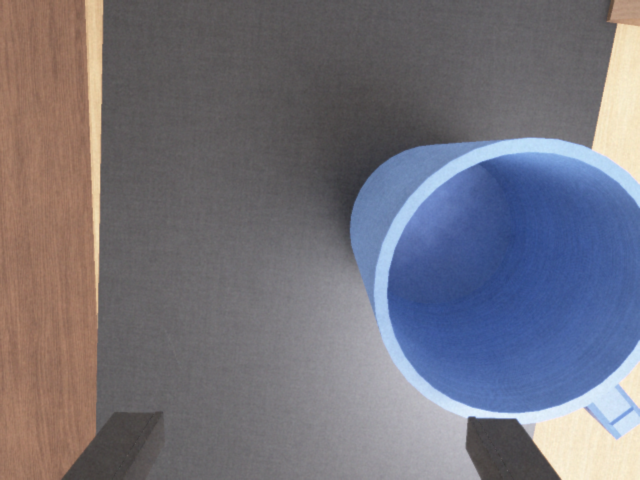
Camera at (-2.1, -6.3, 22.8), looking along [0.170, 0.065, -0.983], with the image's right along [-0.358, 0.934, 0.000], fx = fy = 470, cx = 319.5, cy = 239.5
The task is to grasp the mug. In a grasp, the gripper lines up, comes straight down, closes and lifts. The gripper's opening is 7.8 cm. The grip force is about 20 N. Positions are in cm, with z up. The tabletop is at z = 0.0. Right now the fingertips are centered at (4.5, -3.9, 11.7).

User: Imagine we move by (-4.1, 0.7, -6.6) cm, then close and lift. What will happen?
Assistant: It's held firmly, and lifts cleanly.

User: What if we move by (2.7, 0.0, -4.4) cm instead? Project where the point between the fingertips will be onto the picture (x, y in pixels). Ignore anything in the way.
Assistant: (289, 423)

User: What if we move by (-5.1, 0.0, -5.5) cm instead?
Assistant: (368, 217)

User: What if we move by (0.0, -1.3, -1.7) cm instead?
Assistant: (273, 381)

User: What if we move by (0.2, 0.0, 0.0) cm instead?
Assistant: (312, 436)

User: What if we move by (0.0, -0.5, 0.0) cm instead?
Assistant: (298, 424)

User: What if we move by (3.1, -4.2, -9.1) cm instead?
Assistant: (207, 341)

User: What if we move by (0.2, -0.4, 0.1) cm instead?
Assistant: (297, 433)
